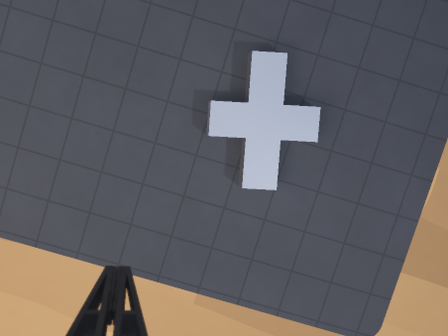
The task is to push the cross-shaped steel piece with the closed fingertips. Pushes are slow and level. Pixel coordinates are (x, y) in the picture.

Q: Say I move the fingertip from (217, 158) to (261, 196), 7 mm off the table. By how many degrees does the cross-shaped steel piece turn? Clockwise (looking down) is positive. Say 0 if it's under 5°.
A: -17
